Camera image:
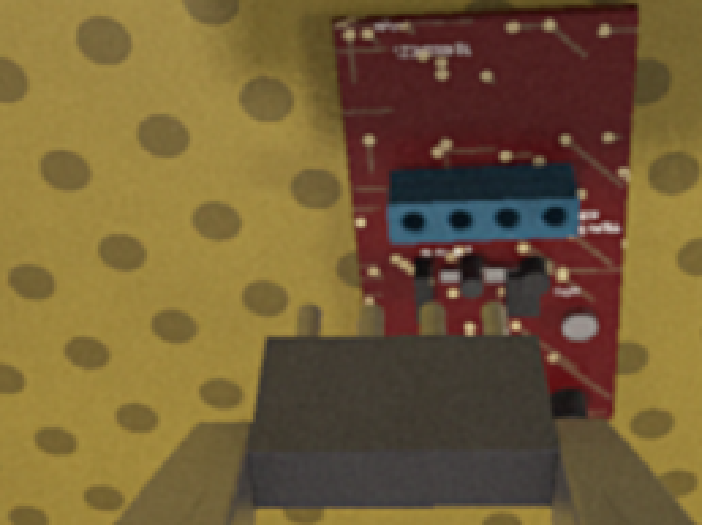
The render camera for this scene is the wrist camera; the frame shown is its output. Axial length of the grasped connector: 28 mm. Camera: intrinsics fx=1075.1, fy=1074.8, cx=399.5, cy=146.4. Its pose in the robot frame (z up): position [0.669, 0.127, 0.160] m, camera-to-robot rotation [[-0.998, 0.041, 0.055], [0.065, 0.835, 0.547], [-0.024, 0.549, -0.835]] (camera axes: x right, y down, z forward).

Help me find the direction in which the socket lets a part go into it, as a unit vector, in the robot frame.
[0.00, 0.00, -1.00]
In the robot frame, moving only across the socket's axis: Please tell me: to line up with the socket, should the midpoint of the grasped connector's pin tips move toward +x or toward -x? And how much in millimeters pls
-x, 12.0 mm
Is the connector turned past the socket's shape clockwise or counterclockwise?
clockwise
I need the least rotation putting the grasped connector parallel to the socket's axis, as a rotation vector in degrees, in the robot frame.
[-2, 2, 0]
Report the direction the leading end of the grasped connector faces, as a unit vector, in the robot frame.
[0.03, 0.03, -1.00]
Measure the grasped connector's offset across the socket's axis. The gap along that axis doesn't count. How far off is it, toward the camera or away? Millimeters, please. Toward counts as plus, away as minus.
+16.2 mm
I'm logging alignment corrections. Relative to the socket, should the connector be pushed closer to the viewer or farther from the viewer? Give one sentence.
It should be pushed farther from the viewer.
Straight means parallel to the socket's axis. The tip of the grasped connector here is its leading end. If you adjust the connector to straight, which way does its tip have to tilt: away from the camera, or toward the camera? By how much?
Toward the camera, 2 degrees
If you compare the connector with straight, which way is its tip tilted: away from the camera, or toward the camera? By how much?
Away from the camera, 2 degrees
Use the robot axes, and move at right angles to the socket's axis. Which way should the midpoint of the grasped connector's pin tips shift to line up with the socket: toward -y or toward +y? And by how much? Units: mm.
+y, 16.5 mm
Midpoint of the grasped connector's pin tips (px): [401, 312]
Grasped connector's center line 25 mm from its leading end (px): [402, 459]
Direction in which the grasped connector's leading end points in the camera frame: [0.00, -0.52, 0.85]
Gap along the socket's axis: 40.5 mm
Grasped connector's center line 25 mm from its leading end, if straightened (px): [396, 464]
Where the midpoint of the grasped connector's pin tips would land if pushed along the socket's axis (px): [407, 142]
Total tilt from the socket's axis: 2°
